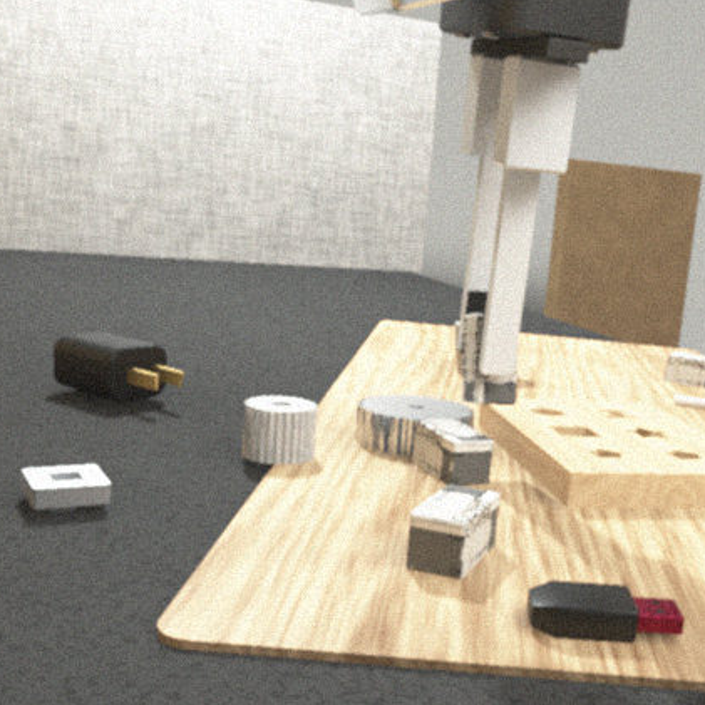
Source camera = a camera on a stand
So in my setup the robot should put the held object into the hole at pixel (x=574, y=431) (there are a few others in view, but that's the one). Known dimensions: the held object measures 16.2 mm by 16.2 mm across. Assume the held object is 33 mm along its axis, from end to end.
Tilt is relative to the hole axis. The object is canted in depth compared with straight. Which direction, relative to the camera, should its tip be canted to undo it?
Away from the camera

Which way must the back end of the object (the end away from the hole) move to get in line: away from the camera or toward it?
Toward it

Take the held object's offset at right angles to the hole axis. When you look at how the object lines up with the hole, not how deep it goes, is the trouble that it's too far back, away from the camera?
No

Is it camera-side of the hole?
Yes.

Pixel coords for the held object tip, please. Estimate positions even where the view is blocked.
[488, 403]

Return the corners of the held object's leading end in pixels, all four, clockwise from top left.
[463, 402], [500, 403], [513, 405], [475, 404]

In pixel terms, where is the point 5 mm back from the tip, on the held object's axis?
[488, 390]

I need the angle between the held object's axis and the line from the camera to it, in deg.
88 degrees

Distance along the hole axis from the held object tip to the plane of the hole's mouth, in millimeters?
12.6 mm

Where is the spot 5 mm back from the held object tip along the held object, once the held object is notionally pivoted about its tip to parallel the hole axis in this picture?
[489, 390]

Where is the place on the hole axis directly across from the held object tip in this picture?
[577, 400]

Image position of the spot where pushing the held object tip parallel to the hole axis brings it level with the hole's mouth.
[485, 436]
